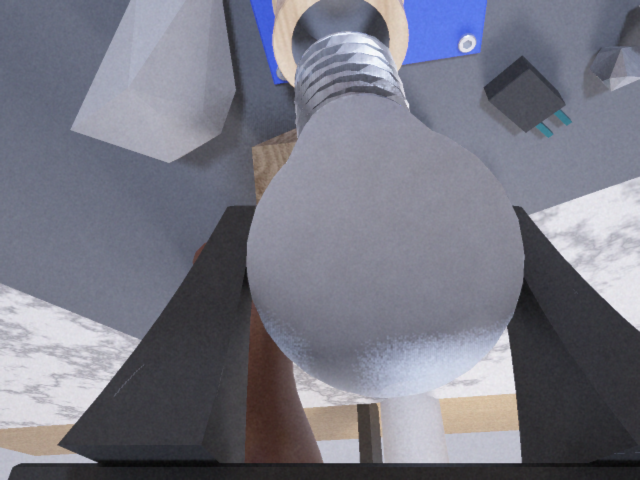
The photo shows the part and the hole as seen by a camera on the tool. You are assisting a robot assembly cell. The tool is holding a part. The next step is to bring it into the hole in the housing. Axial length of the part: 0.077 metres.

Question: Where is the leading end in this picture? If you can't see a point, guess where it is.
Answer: [344, 78]
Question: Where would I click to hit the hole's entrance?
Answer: [340, 46]
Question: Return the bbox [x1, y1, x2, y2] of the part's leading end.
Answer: [297, 32, 390, 117]
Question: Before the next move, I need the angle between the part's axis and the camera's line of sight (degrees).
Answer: 33.3 degrees
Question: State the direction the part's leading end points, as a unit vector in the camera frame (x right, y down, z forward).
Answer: [-0.08, -0.80, 0.60]
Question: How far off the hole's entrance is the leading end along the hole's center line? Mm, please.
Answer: 18.0 mm
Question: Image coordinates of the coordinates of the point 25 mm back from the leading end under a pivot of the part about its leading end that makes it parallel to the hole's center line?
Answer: [347, 145]
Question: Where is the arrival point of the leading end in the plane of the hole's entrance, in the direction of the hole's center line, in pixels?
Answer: [341, 41]
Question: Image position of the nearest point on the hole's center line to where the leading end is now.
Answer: [342, 84]
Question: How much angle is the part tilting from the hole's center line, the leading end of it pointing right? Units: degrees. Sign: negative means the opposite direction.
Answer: -4.5
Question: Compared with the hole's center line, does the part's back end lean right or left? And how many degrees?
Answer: right, 4.5 degrees
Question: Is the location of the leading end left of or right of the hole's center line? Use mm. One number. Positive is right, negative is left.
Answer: +0.5
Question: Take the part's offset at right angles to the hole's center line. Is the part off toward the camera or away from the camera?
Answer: toward the camera
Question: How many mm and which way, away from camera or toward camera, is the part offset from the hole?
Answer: 1.6 mm toward the camera.
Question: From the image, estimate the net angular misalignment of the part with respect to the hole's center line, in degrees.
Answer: 4.5 degrees
